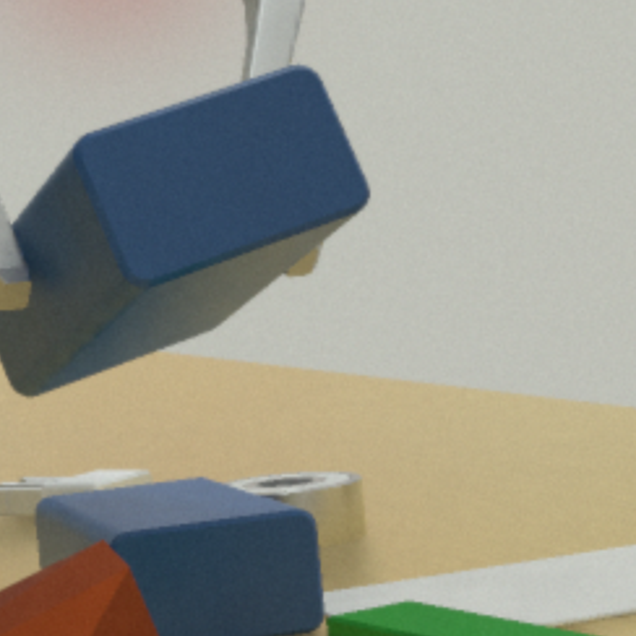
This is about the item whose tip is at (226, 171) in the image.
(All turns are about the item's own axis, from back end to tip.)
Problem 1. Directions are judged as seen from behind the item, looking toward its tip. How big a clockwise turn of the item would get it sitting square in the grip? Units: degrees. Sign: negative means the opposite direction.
-12.7
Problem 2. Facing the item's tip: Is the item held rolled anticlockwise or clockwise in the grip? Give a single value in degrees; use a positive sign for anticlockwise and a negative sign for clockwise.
+12.7
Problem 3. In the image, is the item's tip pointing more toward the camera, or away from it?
Toward
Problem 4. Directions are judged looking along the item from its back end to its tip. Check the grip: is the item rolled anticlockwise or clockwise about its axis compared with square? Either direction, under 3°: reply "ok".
Clockwise
